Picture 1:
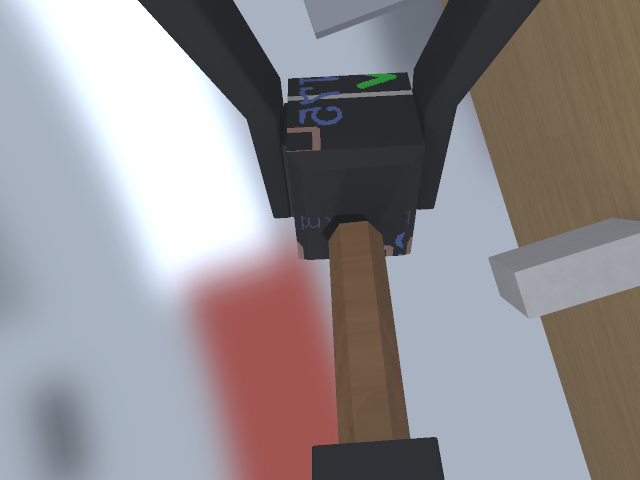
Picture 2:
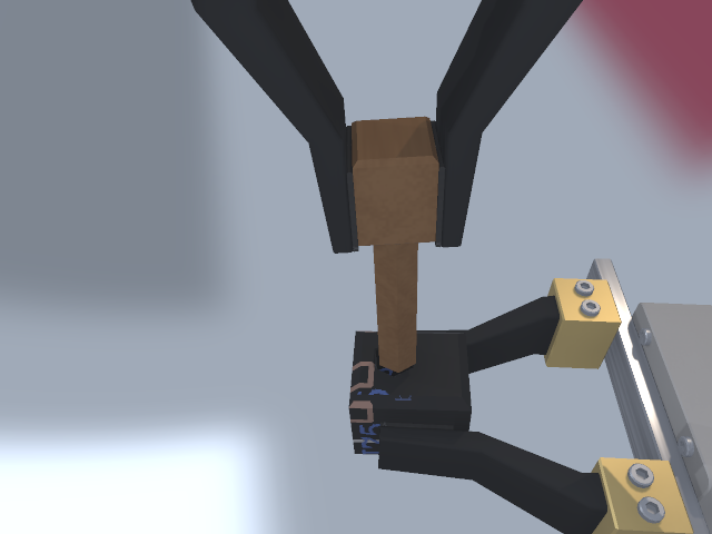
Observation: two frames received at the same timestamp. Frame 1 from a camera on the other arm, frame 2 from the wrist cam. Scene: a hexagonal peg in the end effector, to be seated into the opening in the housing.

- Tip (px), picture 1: (355, 238)
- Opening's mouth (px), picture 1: (349, 231)
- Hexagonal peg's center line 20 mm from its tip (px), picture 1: (363, 324)
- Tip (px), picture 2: (397, 355)
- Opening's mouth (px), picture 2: (393, 358)
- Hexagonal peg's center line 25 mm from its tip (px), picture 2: (395, 289)
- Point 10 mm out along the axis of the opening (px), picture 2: (392, 334)
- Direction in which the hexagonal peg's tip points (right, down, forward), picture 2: [0.06, 0.71, 0.70]
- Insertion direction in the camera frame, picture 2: [0.06, 0.71, 0.70]
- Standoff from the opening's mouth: 2.6 mm
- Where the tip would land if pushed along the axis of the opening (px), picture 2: (397, 361)
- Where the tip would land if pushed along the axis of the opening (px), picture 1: (354, 228)
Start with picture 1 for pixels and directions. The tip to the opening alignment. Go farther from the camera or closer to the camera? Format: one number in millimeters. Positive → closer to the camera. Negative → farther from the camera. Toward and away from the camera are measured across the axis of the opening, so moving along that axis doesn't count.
-0.9
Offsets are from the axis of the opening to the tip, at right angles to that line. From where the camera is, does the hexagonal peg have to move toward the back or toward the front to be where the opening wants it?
back
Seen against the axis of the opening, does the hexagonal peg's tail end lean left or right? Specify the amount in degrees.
0°
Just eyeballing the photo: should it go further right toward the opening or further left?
It should go further left.
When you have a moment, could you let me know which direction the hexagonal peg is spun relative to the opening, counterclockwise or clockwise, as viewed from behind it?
Counterclockwise
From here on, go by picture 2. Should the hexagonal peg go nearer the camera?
No
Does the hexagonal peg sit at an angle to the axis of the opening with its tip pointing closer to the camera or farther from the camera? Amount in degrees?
0°
